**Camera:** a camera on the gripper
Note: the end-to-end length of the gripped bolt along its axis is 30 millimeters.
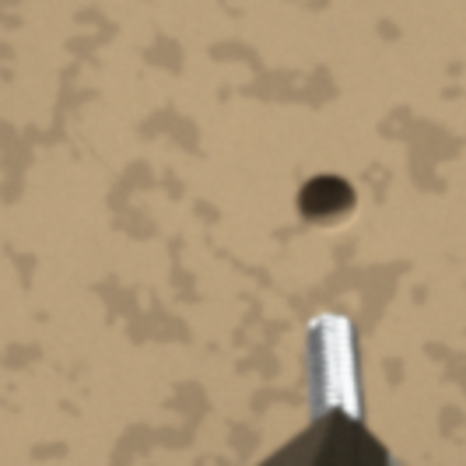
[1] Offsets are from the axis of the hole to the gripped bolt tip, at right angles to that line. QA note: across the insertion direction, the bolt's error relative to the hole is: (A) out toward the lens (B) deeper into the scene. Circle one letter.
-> A
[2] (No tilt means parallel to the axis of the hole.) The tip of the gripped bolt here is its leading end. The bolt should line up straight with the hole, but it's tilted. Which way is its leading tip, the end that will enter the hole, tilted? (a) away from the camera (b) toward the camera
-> b
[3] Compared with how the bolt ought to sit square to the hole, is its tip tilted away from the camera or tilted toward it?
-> Toward it
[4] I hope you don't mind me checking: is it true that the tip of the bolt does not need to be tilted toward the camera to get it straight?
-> Yes
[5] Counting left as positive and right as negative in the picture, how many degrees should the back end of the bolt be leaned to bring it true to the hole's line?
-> 4°
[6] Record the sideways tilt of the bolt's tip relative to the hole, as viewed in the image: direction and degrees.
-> Left, 4°
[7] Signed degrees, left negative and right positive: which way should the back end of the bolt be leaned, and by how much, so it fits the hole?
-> -4°
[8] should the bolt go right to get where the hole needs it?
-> no
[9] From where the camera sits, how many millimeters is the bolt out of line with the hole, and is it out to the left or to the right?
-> 1.2 mm, to the right
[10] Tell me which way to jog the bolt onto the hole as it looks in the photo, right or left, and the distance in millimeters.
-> Left, 1.2 millimeters
